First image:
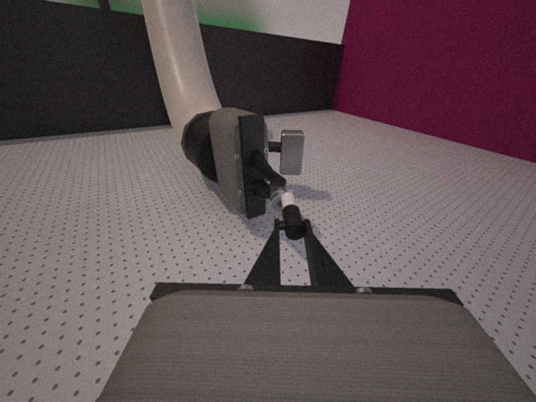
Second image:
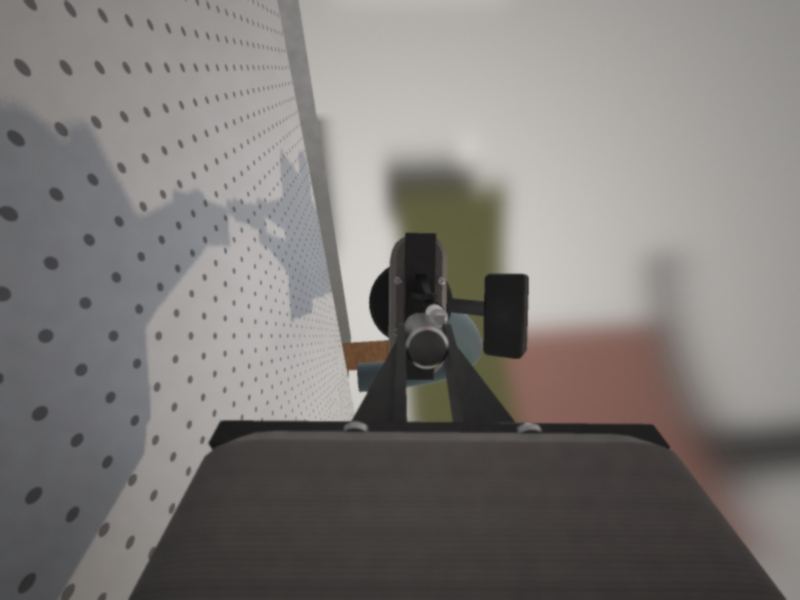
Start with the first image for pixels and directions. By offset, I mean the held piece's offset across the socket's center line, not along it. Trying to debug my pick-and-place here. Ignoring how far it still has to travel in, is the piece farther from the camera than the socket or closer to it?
Closer

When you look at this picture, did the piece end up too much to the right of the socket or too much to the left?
right
